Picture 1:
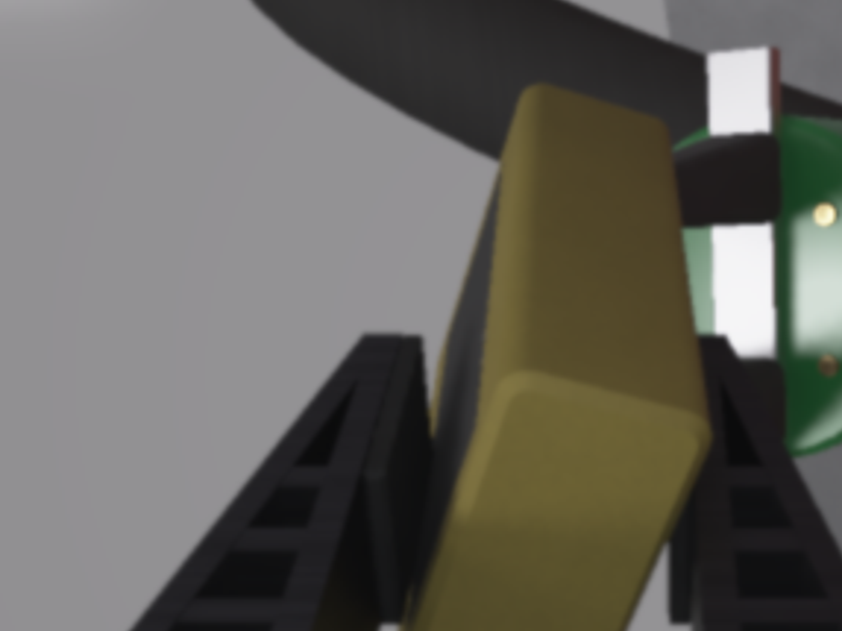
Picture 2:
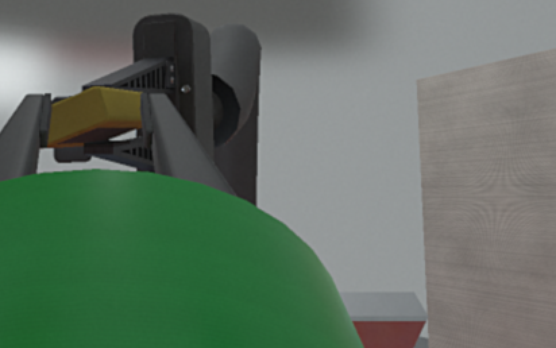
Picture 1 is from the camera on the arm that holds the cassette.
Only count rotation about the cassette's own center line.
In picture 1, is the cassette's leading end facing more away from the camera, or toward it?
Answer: Away
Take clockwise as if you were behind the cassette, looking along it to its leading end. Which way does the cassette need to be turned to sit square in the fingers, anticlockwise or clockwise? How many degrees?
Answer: 19° anticlockwise
